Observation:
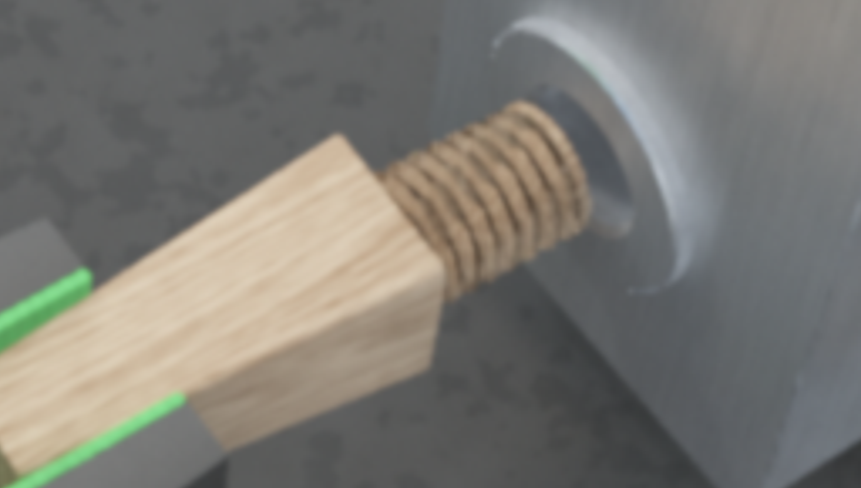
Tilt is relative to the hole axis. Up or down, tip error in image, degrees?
Down 2°

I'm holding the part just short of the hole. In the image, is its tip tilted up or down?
Down

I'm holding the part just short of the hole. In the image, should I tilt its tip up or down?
Up

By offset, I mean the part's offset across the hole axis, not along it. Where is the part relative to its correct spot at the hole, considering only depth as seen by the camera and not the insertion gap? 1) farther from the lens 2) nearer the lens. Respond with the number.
1

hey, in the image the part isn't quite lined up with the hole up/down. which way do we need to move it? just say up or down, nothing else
down

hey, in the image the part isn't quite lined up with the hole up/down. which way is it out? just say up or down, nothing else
up

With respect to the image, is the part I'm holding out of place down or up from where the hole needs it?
up
